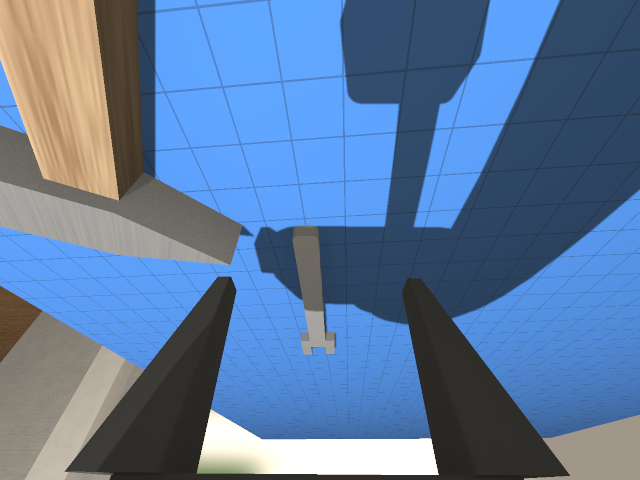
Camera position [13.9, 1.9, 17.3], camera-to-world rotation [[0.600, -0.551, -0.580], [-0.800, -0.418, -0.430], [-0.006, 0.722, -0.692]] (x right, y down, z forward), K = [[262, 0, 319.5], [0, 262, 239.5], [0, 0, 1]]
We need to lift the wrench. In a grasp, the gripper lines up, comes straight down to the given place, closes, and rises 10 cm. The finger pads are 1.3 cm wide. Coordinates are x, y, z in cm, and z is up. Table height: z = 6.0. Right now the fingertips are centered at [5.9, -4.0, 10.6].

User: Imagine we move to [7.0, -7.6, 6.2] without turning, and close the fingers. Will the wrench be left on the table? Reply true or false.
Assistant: true

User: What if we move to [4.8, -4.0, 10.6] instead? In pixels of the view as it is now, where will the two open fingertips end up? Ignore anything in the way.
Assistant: [224, 294] and [386, 295]

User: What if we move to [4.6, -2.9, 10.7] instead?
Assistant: [199, 291] and [367, 292]
